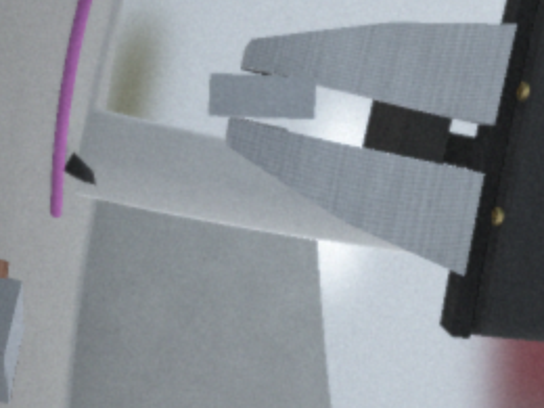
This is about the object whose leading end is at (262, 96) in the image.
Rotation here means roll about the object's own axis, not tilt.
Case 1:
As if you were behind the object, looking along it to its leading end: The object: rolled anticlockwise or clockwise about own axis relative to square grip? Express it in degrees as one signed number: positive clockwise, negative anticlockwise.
+11
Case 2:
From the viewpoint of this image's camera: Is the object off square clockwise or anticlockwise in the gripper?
Anticlockwise
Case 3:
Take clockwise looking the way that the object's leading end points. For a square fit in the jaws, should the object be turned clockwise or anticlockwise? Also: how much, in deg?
11° anticlockwise
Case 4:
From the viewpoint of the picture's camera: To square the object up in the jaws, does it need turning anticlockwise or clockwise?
Clockwise
